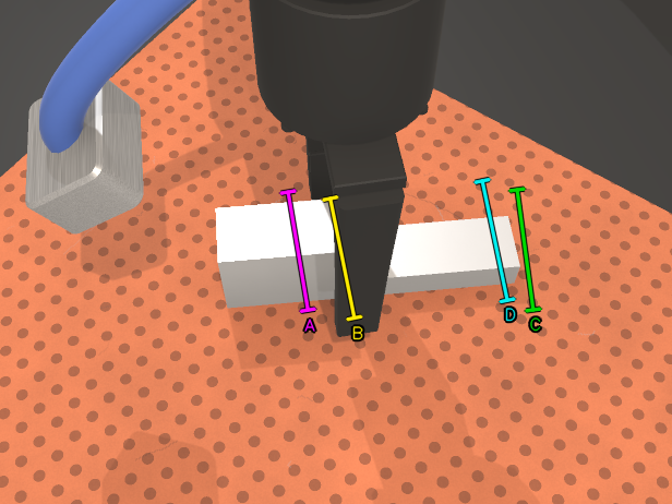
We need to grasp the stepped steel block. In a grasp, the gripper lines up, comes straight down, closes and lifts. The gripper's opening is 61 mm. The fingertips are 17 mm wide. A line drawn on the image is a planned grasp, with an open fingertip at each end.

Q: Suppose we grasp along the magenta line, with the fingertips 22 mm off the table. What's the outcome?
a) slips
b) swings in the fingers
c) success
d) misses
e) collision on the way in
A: c
